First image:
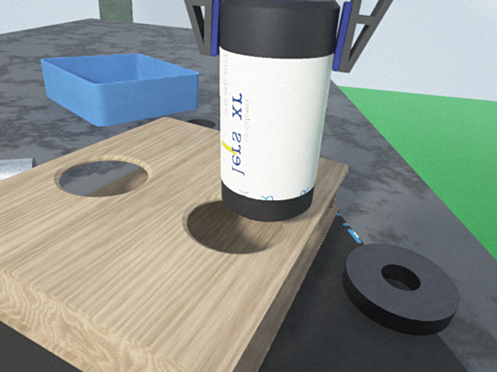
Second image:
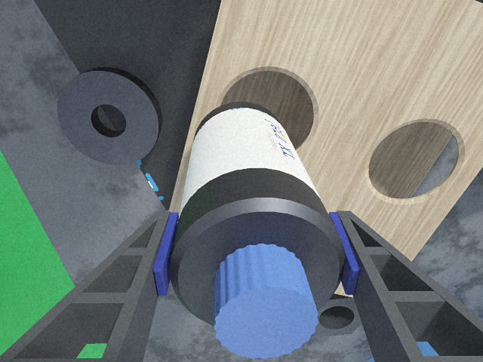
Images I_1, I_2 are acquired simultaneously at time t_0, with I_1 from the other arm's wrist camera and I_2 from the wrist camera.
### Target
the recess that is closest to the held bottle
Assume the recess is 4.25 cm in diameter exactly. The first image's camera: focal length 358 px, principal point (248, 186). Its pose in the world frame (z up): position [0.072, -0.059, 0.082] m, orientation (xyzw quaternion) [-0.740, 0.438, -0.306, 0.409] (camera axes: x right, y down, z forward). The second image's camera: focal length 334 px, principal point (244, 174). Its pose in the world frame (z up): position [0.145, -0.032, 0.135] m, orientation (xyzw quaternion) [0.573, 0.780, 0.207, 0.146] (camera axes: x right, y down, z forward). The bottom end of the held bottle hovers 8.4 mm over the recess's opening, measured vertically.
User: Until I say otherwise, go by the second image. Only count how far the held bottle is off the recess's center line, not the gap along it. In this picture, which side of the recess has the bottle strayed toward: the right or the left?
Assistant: It has strayed toward the left.
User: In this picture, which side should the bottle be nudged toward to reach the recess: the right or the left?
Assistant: It should be nudged toward the right.
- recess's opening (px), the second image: (266, 120)
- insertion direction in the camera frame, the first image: [-0.09, 0.87, 0.48]
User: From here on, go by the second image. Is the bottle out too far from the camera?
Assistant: Yes
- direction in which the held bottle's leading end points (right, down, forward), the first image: [-0.03, 0.86, 0.51]
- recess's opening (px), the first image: (235, 220)
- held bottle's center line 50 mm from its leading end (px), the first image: (274, 85)
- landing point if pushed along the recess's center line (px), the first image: (264, 213)
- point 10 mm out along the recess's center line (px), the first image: (237, 200)
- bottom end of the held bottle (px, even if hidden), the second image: (240, 145)
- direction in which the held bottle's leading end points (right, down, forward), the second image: [-0.07, -0.45, 0.89]
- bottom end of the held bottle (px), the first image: (266, 197)
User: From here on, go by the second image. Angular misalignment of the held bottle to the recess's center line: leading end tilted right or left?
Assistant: left
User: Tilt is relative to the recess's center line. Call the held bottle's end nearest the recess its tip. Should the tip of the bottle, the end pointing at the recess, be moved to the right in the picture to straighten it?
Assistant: Yes
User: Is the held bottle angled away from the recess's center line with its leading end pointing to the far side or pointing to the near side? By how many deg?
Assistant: far side, 2°
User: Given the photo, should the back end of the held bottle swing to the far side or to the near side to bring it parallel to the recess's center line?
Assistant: far side
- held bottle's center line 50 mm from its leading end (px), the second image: (249, 208)
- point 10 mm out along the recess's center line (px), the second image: (268, 128)
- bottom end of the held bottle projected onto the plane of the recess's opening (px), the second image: (240, 138)
